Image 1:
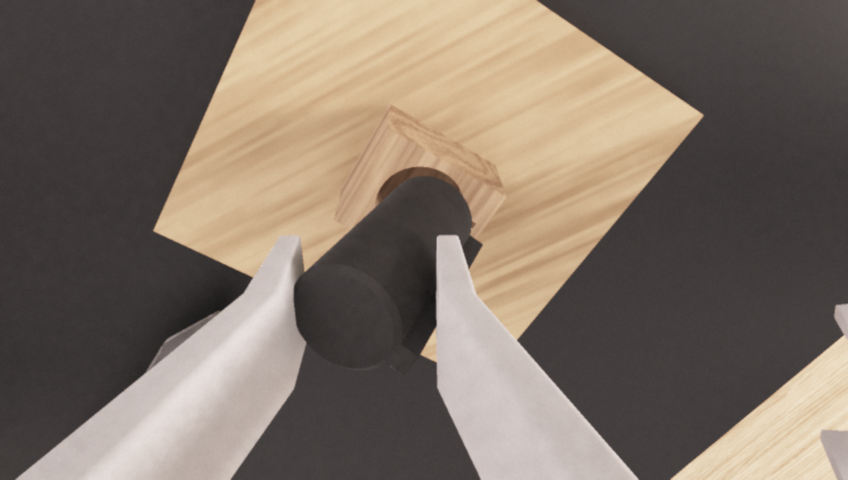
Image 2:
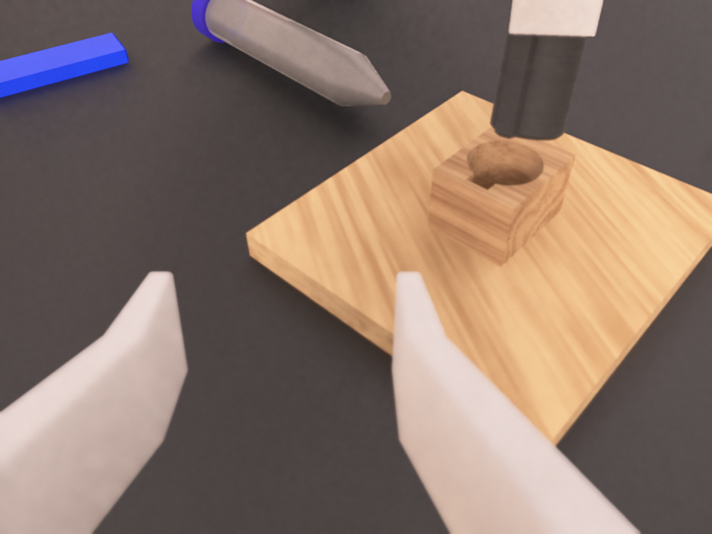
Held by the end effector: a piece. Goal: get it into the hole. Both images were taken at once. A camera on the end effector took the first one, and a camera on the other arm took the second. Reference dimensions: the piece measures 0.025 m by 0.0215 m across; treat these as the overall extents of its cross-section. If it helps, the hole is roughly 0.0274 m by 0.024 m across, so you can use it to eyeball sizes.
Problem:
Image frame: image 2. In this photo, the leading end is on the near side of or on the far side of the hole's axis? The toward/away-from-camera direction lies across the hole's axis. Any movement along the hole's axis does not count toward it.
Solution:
near side
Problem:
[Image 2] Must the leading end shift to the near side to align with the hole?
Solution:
no
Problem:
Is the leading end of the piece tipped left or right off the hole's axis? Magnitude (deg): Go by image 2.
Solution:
left, 1°
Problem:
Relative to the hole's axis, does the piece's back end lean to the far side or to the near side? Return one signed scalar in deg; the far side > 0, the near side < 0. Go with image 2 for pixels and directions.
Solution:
20
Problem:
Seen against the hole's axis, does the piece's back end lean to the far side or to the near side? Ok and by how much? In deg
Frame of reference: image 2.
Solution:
far side, 20°
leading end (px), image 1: (430, 216)
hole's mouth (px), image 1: (419, 208)
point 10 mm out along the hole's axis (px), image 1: (420, 225)
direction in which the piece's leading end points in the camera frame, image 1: [0.32, -0.40, 0.86]
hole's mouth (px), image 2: (505, 162)
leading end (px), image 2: (525, 131)
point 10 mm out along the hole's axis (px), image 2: (510, 135)
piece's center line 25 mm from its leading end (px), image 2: (544, 44)
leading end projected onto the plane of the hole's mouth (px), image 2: (518, 168)
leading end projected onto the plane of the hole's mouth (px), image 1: (428, 194)
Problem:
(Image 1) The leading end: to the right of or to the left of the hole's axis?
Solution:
right
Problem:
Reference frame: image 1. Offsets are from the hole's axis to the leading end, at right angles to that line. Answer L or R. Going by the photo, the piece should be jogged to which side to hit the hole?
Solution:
L
